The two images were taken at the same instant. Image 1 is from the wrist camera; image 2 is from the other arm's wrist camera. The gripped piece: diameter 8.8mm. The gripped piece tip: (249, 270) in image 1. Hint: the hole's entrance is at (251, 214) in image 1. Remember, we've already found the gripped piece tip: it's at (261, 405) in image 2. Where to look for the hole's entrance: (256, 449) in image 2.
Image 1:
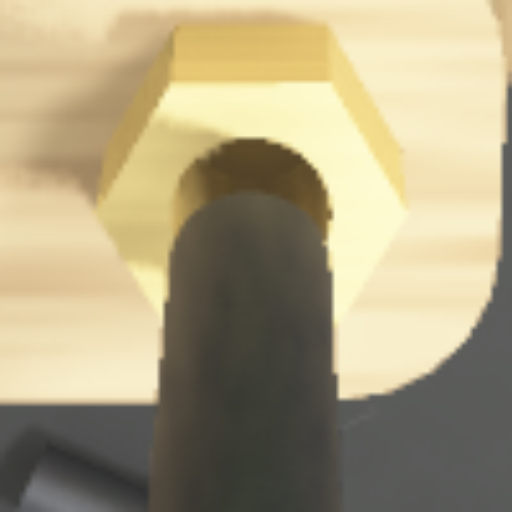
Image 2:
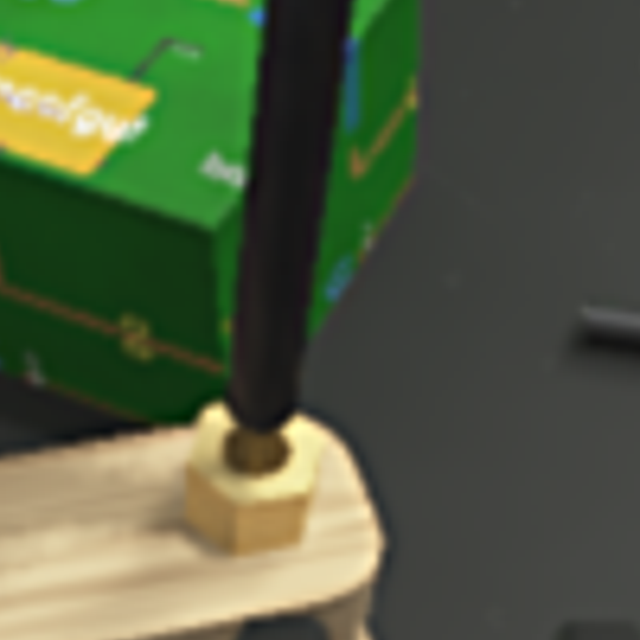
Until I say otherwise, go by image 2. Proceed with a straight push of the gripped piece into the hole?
Yes. It's lined up and straight, so slide it straight in.
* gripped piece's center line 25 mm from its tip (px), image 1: (245, 466)
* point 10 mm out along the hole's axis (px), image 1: (250, 280)
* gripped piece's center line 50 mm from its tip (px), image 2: (300, 71)
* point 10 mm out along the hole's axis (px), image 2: (262, 396)
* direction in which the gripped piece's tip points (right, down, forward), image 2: [-0.16, 0.69, 0.71]
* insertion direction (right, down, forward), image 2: [-0.16, 0.69, 0.71]
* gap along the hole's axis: 8.4 mm
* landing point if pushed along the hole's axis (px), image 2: (256, 450)
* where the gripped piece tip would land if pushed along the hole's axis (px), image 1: (250, 216)
